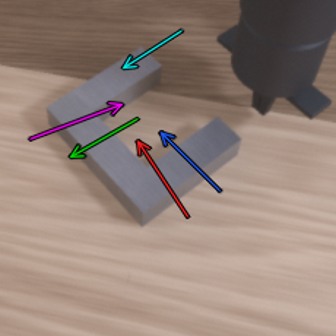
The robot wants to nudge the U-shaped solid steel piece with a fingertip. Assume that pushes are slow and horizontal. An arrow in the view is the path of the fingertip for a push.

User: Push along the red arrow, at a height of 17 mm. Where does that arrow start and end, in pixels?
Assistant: From [187, 216] to [138, 141]

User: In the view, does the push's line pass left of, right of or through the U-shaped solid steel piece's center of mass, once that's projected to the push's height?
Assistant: Through it

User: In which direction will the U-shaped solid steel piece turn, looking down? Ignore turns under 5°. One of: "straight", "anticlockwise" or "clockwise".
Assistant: straight
